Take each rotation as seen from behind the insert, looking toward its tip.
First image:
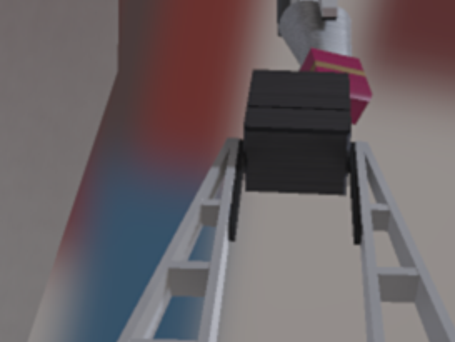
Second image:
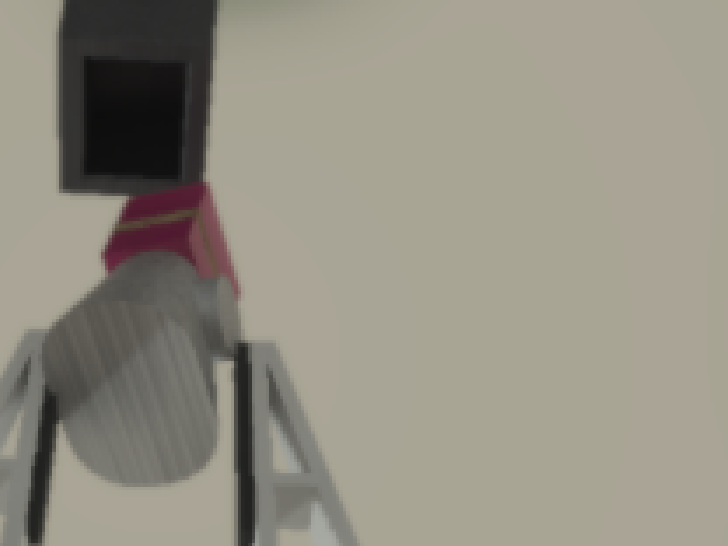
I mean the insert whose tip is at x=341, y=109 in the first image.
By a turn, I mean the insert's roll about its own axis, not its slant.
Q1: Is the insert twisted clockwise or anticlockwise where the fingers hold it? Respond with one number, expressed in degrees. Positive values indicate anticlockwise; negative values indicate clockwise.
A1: 19

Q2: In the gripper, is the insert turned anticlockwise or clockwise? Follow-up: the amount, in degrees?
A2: anticlockwise, 19°
